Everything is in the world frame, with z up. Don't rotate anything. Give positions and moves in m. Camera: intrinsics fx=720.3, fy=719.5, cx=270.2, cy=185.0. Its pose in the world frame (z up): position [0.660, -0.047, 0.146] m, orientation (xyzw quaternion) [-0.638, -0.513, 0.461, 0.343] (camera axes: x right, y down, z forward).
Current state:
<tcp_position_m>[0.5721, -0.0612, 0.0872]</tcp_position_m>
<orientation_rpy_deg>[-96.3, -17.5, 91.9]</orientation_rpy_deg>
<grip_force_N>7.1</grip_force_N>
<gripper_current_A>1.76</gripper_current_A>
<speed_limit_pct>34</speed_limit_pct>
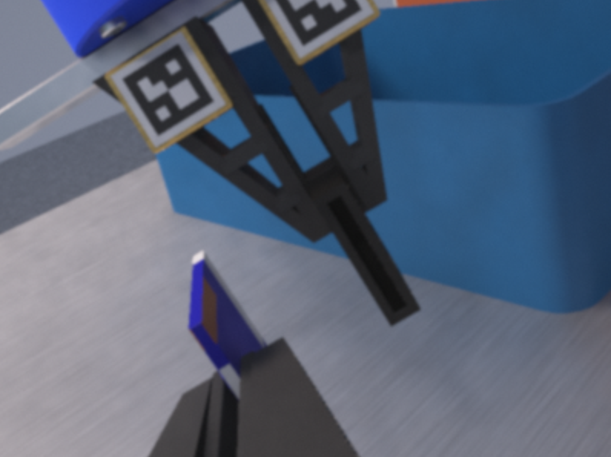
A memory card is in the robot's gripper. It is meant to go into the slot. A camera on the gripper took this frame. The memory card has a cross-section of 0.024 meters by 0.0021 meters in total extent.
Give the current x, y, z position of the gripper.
[0.5721, -0.0612, 0.0872]
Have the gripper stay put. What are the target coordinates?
[0.5721, -0.0612, 0.0872]
